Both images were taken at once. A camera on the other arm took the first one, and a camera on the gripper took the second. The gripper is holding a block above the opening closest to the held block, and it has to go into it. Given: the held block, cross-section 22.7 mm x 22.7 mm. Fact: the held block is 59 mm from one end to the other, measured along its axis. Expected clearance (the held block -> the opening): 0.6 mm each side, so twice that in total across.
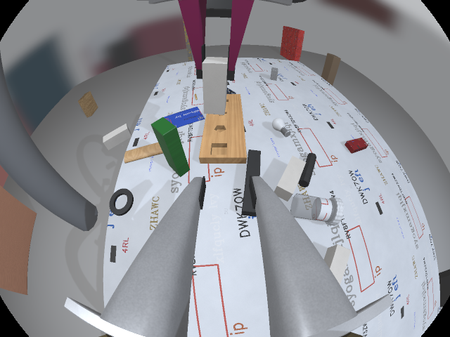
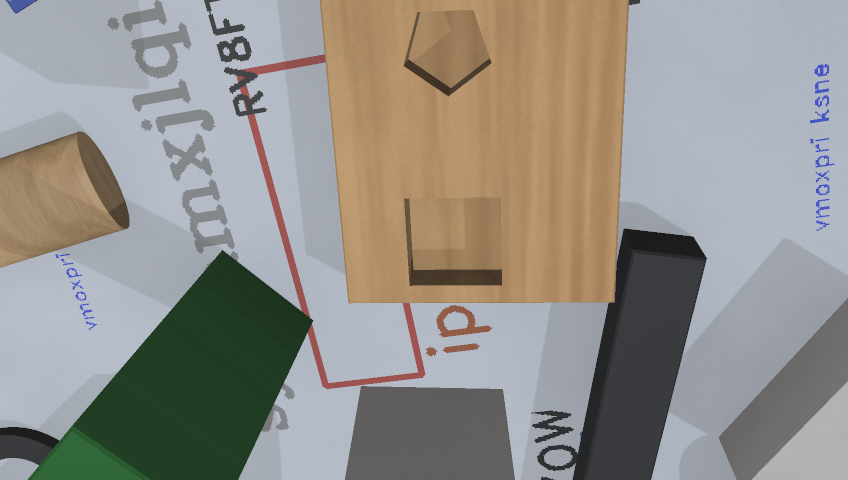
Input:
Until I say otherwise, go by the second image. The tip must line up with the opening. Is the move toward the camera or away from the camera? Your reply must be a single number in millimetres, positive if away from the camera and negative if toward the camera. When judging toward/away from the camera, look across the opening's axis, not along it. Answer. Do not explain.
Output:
-6
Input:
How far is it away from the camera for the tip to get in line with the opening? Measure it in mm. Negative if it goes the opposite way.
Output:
-6
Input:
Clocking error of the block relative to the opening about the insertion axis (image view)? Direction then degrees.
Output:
CW 4 deg
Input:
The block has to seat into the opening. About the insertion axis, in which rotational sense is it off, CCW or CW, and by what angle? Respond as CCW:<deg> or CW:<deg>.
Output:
CW:4
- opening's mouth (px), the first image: (218,148)
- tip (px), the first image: (215,109)
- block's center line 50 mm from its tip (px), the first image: (216,68)
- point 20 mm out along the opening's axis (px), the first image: (218,139)
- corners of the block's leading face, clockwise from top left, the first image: (207,103), (226,104), (224,115), (204,113)
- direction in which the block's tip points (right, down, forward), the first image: [-0.04, 0.58, 0.81]
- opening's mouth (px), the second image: (453,242)
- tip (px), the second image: (430,444)
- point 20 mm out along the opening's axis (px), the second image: (449,276)
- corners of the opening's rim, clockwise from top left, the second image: (404,198), (500,197), (501,285), (409,285)
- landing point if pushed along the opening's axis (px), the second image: (454,263)
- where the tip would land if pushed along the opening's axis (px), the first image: (218,151)
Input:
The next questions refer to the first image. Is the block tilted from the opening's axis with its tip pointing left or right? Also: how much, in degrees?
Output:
left, 4 deg
